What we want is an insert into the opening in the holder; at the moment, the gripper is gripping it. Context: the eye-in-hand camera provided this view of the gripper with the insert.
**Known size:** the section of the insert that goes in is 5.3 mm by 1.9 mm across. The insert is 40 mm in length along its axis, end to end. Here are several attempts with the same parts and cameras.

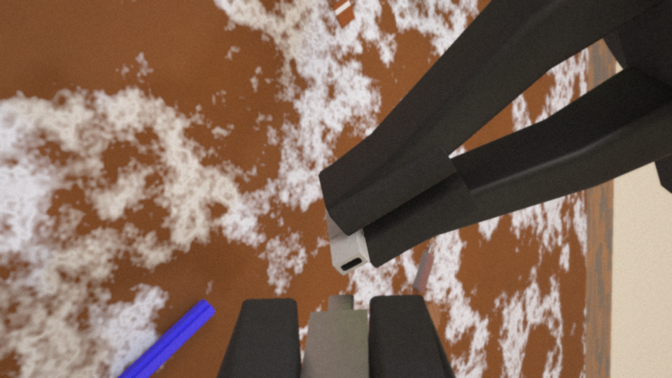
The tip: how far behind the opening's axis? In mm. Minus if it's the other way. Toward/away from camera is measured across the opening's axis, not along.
-8
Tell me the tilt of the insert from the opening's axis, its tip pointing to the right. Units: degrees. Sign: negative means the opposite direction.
7
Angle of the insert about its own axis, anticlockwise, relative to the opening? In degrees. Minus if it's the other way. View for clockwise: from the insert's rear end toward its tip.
-28
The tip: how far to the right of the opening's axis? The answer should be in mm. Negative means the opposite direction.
-3
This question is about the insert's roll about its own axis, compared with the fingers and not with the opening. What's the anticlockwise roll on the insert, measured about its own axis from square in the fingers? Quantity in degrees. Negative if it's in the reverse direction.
4
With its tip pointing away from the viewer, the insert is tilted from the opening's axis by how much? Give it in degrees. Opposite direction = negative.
14
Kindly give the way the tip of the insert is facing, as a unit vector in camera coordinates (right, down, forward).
[0.05, -0.39, 0.92]

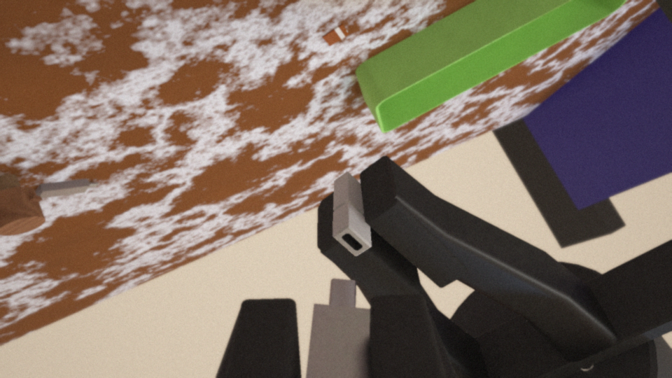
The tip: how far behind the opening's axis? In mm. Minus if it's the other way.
1
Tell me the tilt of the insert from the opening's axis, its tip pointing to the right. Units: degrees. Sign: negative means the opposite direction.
3
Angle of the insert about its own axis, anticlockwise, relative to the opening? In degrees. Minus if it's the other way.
44
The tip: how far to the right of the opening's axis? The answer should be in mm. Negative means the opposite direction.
-2
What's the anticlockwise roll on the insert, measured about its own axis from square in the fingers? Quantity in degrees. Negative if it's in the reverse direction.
-5
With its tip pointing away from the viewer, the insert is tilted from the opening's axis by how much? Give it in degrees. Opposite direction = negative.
-7
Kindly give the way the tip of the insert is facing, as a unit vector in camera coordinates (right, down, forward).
[0.06, -0.66, 0.75]

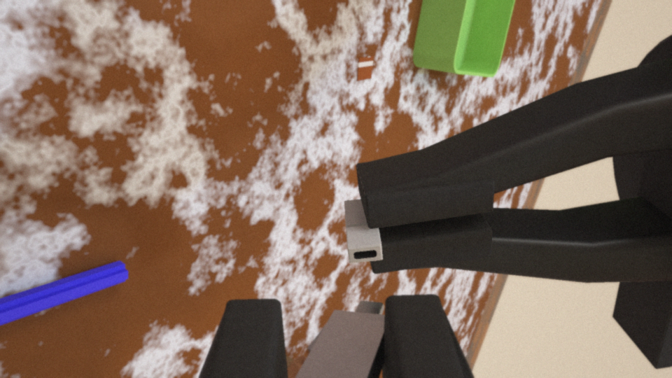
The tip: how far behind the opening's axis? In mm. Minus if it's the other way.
0
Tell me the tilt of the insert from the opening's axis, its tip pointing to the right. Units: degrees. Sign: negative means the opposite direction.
17
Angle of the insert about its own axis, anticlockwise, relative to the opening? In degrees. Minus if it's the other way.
-1
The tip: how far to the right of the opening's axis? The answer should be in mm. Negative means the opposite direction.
0
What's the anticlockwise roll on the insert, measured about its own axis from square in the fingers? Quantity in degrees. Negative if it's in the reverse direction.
3
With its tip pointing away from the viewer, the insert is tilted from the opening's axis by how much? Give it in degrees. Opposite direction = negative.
14
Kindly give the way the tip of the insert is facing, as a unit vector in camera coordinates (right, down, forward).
[0.29, -0.28, 0.91]

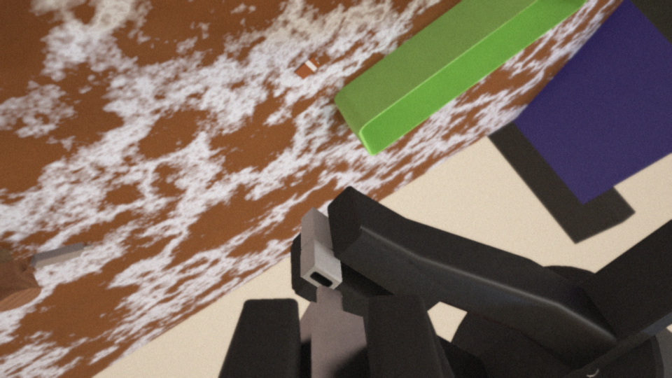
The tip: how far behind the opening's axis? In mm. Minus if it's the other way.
-2
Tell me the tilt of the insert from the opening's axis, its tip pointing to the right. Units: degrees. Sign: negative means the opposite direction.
0
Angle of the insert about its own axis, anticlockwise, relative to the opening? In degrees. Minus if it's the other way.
16
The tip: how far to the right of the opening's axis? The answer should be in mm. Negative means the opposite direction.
1
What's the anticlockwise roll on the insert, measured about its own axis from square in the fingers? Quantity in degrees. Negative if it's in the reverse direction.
-26
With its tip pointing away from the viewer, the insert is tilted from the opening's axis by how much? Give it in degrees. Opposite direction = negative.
0
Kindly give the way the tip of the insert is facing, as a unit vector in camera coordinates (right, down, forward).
[-0.05, -0.51, 0.86]
